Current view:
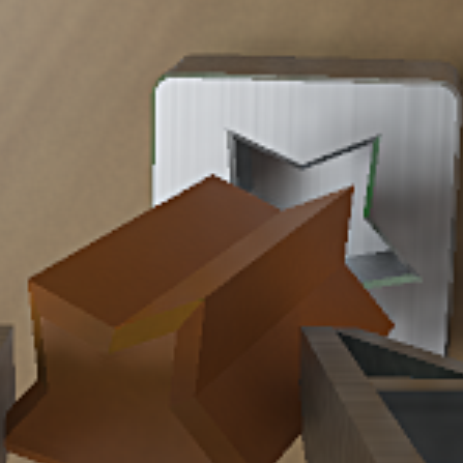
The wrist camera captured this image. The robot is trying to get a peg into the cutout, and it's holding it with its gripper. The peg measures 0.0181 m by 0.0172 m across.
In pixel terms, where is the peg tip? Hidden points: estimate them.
(285, 273)
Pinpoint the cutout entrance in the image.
(299, 235)
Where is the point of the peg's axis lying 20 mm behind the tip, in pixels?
(199, 344)
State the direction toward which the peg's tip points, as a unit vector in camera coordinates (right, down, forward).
[0.37, -0.22, 0.90]
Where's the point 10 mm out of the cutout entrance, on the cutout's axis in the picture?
(289, 262)
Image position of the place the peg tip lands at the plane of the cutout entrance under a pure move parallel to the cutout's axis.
(299, 236)
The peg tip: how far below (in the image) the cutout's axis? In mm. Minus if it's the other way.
0.1
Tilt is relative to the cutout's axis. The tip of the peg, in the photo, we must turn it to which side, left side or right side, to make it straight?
left
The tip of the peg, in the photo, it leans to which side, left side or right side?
right
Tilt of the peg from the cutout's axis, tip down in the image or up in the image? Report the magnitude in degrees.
1° up
